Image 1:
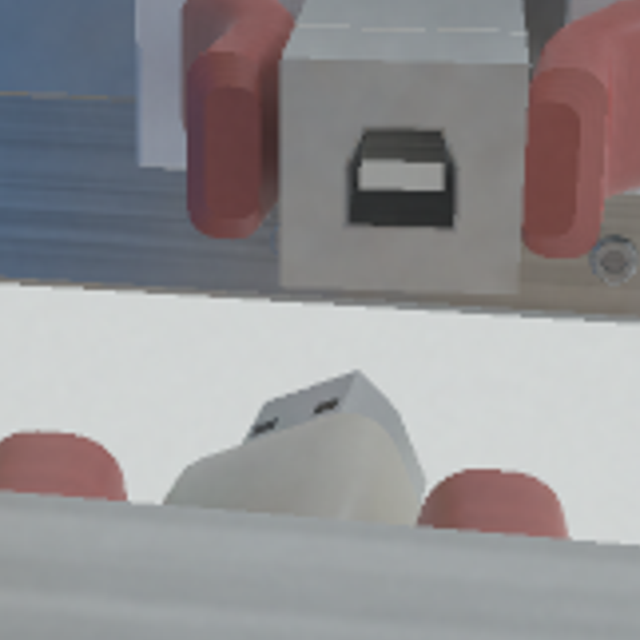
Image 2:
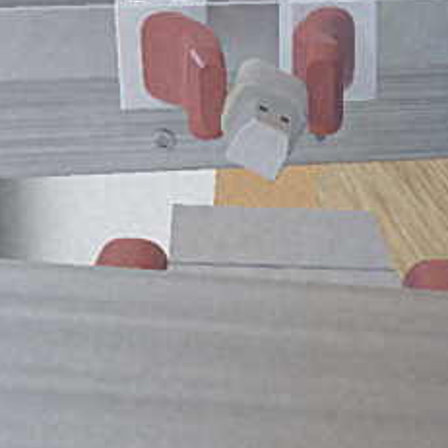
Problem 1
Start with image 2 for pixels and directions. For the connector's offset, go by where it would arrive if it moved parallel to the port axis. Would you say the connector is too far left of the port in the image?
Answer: No
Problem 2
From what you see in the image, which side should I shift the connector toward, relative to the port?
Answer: The left
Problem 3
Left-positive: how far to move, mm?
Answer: 1.5 mm
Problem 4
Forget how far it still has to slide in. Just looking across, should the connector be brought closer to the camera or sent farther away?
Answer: closer
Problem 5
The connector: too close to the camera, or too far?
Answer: Too far
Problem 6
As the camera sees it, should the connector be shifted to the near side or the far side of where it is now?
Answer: the near side
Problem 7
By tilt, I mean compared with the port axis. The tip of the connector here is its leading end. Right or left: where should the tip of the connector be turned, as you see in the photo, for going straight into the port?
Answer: right
